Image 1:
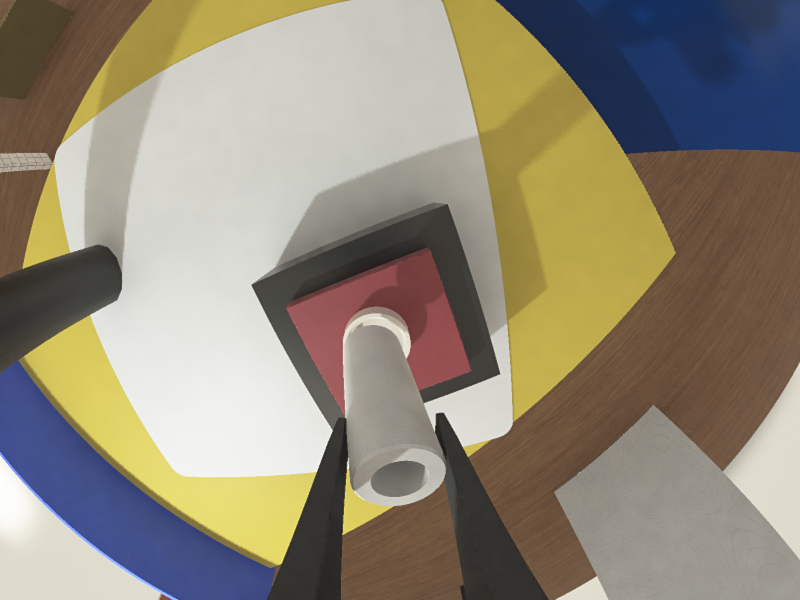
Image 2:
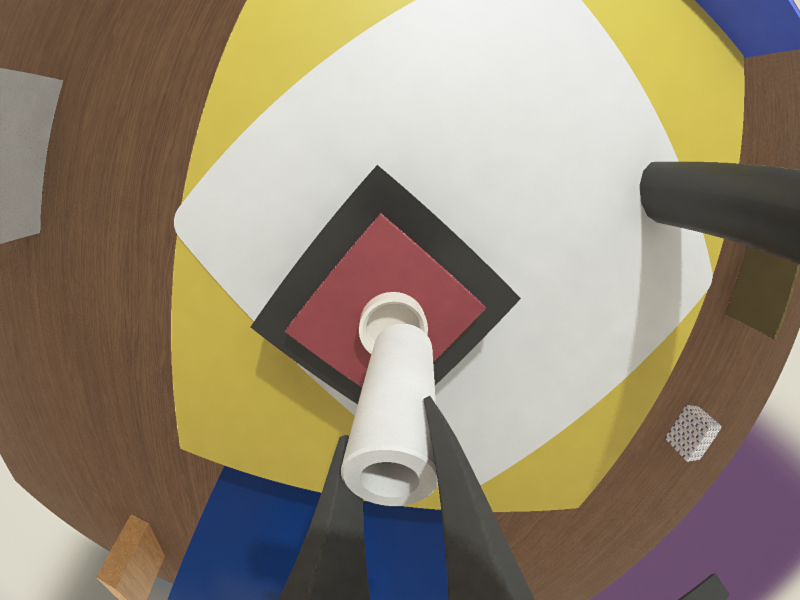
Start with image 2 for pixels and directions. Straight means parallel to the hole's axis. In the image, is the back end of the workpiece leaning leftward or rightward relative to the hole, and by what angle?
Leftward, 7°

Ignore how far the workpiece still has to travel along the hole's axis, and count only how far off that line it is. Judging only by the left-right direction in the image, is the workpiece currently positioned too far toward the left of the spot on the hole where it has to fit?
No

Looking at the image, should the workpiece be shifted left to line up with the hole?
Yes

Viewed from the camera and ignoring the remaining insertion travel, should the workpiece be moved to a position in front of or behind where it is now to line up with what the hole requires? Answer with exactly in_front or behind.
in_front

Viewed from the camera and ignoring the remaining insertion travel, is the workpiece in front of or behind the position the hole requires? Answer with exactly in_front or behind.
behind
